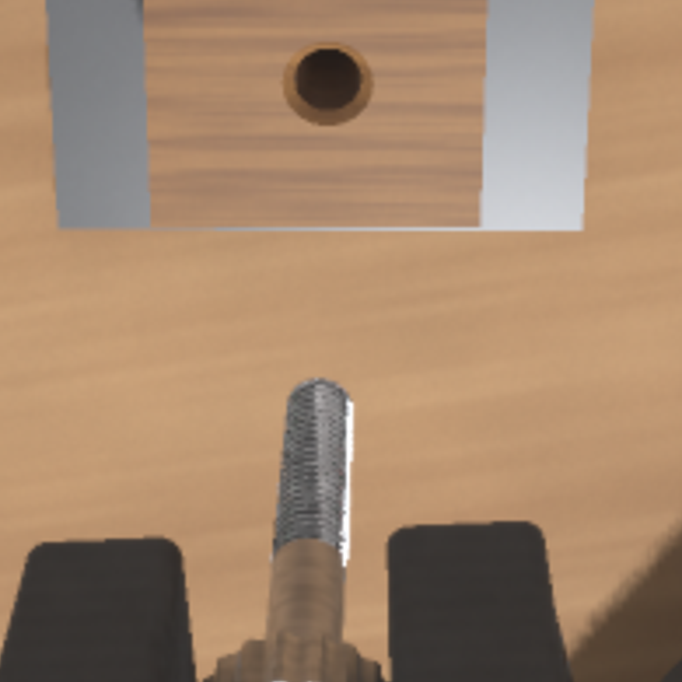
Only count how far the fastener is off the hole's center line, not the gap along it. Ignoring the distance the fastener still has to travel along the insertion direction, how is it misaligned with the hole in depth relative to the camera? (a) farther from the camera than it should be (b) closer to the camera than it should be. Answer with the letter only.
a
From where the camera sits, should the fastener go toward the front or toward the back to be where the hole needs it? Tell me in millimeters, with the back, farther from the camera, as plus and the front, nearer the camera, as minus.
-12.2 mm
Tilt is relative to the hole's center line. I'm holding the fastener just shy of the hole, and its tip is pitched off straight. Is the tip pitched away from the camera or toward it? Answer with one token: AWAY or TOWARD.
TOWARD
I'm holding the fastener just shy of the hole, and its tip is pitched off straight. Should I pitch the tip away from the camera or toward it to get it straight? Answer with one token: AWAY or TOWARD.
AWAY
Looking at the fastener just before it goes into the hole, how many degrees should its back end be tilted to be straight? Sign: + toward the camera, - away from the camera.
+3°
